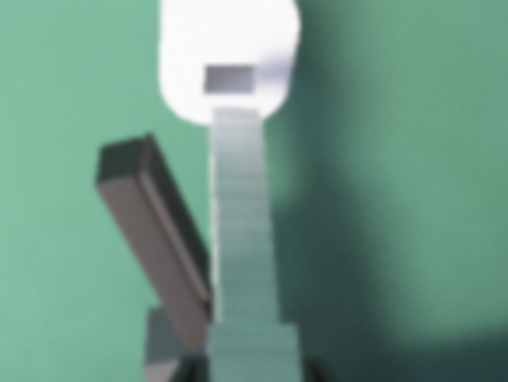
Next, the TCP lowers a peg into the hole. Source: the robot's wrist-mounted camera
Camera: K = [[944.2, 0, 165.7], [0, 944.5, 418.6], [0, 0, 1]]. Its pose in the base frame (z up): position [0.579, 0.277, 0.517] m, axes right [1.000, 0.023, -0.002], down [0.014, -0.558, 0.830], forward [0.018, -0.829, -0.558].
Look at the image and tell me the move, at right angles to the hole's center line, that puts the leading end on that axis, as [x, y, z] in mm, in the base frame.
[-0.6, 1.9, 0.0]
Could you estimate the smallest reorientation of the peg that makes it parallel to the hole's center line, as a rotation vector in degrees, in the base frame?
[0, 0, 0]
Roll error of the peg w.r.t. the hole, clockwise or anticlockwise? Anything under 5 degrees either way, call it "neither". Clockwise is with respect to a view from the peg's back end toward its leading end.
neither
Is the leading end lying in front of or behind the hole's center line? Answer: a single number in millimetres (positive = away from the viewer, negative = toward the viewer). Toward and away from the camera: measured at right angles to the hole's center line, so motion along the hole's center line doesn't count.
2
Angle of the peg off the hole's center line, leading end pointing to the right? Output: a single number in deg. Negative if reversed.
0
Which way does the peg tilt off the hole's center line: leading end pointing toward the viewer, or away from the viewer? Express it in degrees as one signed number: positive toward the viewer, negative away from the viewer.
0
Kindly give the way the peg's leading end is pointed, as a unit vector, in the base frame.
[0.00, -0.01, -1.00]
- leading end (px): (234, 118)
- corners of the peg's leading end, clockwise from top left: (210, 103), (260, 104), (257, 131), (208, 131)
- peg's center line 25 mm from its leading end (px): (240, 224)
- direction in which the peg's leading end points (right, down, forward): [0.00, -0.83, 0.56]
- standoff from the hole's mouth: 8 mm
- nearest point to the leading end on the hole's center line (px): (231, 108)
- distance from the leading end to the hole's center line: 2 mm
